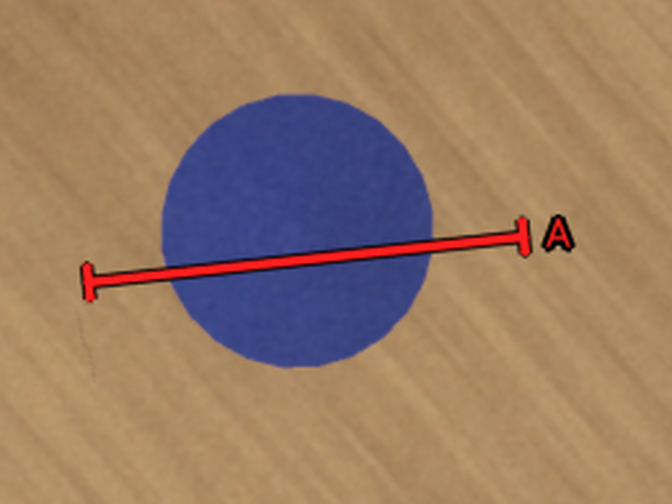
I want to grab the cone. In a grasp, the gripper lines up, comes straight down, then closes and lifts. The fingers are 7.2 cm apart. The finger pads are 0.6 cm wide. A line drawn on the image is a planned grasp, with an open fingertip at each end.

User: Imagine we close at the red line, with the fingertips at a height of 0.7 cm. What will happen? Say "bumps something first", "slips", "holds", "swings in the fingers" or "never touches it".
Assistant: slips
